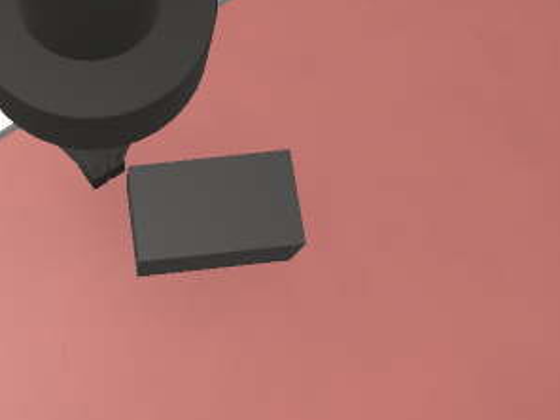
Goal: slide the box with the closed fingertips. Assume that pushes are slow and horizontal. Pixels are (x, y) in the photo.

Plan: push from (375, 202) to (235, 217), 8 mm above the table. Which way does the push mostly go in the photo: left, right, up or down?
left

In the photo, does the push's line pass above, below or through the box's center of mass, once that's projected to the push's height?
Through it

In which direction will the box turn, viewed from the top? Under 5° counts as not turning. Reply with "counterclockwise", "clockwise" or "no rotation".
no rotation
